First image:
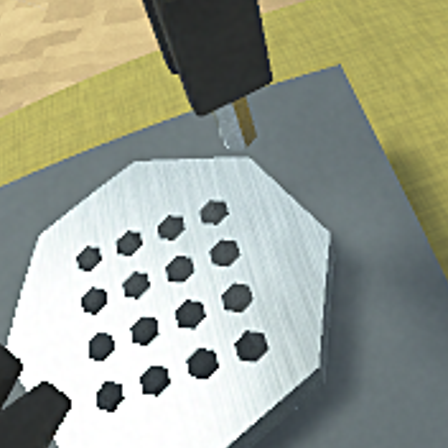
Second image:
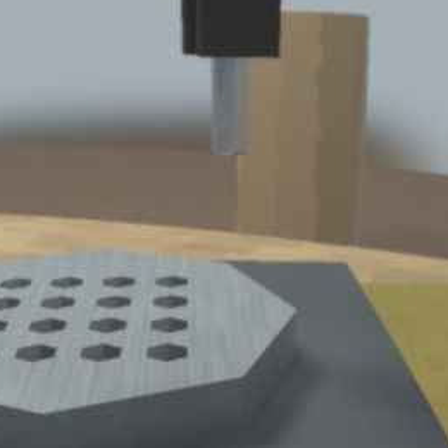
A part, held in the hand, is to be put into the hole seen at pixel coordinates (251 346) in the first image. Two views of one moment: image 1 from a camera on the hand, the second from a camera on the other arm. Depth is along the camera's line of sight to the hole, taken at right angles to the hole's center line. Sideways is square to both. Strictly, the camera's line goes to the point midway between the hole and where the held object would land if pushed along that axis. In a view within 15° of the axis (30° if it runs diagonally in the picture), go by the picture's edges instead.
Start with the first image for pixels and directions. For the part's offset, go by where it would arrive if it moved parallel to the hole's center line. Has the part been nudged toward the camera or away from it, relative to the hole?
Away from it
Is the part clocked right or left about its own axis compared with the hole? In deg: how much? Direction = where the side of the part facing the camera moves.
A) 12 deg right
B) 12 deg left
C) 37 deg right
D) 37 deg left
A
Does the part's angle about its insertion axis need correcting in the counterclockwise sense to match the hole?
No.
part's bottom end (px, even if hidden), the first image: [239, 138]
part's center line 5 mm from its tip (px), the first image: [234, 123]
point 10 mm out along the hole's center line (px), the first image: [241, 329]
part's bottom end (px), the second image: [229, 152]
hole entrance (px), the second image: [167, 352]
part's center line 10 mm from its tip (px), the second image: [230, 107]
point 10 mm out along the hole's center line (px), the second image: [166, 302]
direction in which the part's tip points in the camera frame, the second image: [0.02, 0.89, 0.46]
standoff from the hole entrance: 32.4 mm
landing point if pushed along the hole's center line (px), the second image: [228, 293]
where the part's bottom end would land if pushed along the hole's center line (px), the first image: [266, 220]
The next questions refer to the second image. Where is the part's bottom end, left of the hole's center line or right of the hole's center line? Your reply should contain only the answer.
right
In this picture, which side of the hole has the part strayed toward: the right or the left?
It has strayed toward the right.
